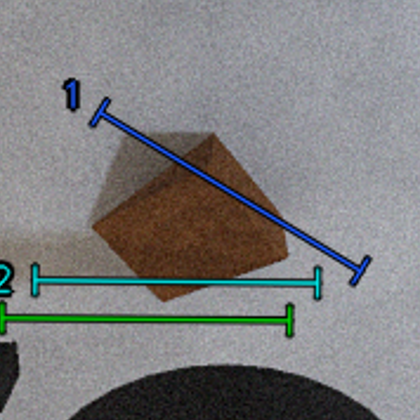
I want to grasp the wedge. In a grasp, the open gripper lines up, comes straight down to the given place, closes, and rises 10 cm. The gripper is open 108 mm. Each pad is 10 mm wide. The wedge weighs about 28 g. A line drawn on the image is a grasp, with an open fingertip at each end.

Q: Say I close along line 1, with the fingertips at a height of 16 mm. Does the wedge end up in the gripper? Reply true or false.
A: true
